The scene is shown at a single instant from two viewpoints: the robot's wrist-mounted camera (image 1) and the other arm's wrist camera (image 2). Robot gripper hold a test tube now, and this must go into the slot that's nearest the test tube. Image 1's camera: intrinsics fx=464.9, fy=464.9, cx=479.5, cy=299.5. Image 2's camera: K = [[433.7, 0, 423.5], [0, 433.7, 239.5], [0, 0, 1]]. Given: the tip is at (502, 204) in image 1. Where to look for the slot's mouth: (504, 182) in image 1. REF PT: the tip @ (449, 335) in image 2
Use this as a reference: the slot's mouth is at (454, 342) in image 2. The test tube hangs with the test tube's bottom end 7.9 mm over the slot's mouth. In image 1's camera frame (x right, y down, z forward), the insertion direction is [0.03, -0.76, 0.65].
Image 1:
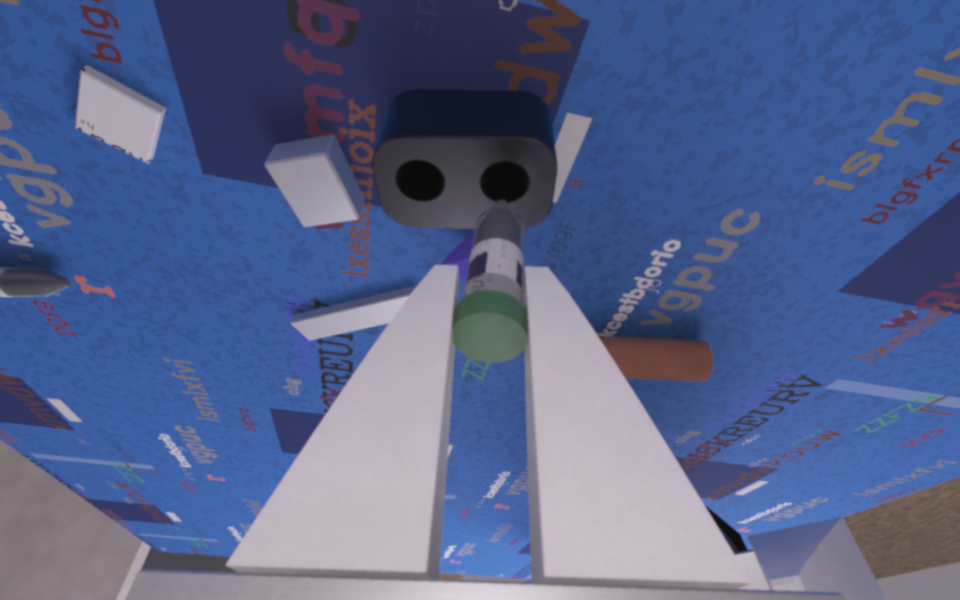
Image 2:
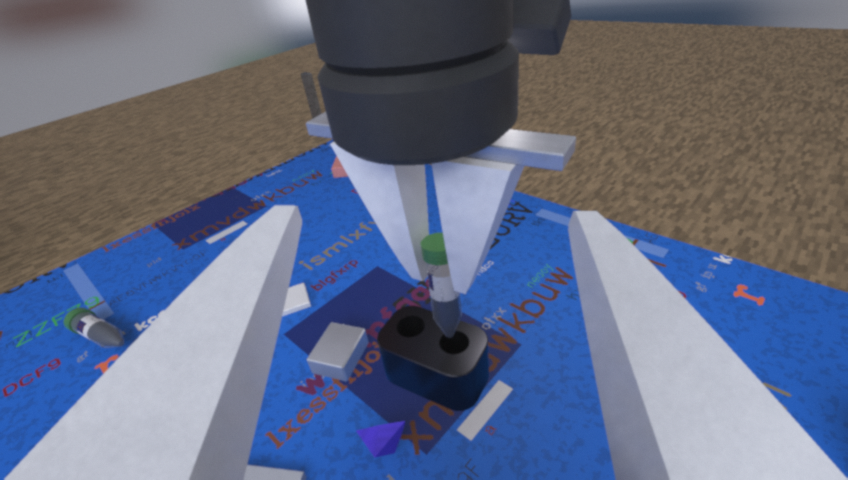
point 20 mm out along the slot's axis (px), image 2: (451, 315)
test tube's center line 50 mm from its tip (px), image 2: (440, 253)
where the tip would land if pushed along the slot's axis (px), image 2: (450, 345)
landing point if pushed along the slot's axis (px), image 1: (502, 189)
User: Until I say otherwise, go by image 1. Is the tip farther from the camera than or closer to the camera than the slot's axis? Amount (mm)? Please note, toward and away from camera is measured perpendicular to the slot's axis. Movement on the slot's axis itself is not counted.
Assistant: farther, 2.6 mm
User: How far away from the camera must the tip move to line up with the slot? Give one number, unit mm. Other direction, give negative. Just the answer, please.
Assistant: -2.6
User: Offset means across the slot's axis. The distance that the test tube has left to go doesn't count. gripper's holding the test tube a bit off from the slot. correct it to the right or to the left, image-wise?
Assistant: to the right
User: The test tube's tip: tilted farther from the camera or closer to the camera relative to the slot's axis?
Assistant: farther
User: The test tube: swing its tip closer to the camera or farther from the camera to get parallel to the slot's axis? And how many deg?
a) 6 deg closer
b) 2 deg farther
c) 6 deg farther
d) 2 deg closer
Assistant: a
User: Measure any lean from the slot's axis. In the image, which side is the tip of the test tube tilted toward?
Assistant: Right
